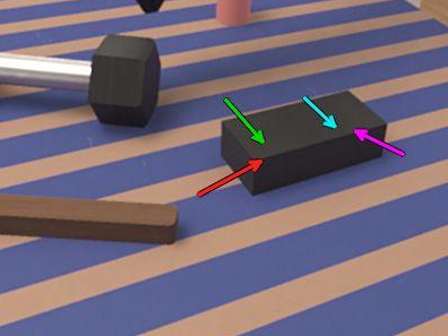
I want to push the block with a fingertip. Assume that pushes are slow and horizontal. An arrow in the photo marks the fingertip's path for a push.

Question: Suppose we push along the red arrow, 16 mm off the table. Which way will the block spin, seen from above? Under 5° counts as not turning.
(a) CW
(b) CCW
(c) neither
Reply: c
